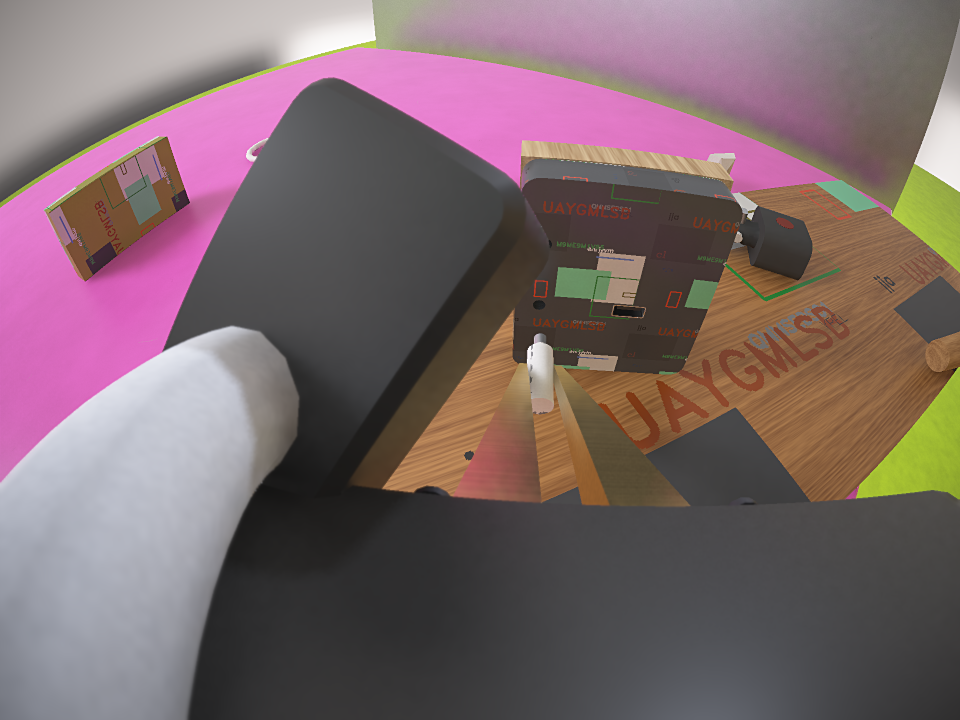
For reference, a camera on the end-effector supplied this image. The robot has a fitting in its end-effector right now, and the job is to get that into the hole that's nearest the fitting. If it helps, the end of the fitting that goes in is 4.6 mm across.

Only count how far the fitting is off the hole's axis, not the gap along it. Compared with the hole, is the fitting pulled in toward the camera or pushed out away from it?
Pushed out
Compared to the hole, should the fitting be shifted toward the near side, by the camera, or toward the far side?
Toward the near side, 3 mm.
